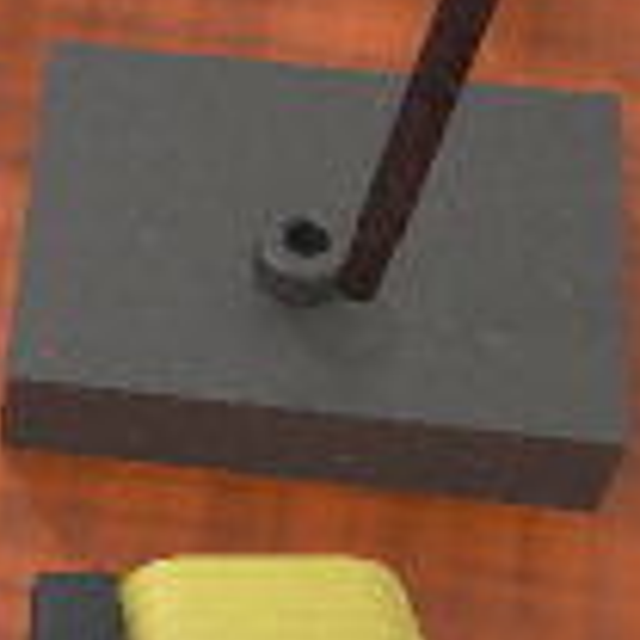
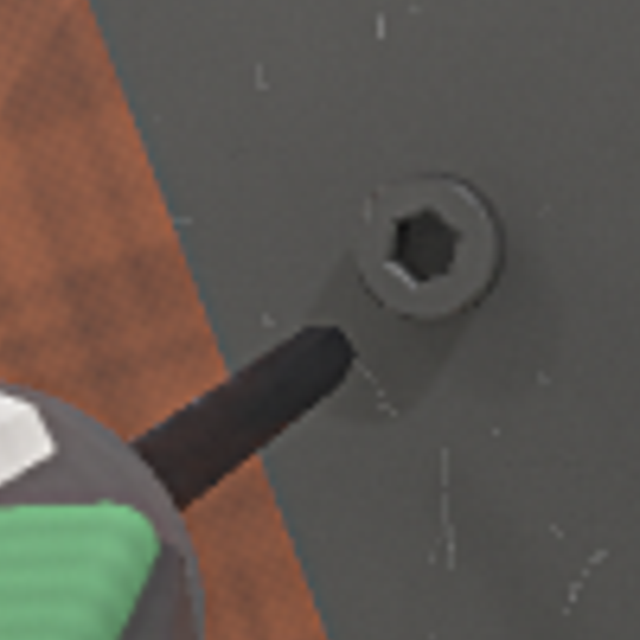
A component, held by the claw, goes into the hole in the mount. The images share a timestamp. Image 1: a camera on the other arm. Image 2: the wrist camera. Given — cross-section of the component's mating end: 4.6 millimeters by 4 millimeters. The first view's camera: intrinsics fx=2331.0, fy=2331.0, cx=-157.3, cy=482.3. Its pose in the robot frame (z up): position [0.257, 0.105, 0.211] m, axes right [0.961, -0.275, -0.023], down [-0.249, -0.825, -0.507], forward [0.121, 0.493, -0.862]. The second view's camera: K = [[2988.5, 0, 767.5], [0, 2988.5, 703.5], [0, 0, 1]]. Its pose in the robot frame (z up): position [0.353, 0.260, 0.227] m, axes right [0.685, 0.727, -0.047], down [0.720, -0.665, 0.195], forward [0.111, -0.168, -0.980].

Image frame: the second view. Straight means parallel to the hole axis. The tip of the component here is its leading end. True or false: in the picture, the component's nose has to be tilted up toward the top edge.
False

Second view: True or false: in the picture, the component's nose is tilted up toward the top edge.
True

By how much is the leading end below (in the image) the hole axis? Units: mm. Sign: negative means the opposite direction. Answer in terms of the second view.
7

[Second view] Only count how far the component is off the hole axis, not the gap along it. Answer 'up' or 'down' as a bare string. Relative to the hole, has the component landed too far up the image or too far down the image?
down

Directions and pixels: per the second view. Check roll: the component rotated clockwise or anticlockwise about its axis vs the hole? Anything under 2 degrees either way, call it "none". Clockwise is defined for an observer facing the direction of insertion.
Clockwise

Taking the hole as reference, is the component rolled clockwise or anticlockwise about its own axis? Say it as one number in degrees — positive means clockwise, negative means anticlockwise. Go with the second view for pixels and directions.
16

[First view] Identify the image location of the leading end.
(357, 286)

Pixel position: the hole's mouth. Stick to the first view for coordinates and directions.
(308, 236)

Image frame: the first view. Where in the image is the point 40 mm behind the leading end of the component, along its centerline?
(462, 16)

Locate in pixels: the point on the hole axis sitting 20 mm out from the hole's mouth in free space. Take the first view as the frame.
(339, 109)

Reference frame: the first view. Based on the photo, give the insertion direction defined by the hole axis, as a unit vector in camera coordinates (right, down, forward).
[0.02, 0.51, 0.86]

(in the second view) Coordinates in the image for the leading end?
(325, 354)

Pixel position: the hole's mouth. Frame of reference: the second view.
(422, 248)

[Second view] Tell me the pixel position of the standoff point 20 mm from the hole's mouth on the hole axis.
(371, 263)

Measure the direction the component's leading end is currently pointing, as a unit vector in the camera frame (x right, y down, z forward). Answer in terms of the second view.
[0.04, -0.25, 0.97]

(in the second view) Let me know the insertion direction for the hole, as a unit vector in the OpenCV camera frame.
[0.05, -0.20, 0.98]

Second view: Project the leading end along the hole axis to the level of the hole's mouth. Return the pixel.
(335, 350)

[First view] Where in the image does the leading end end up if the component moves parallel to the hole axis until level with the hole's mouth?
(351, 307)
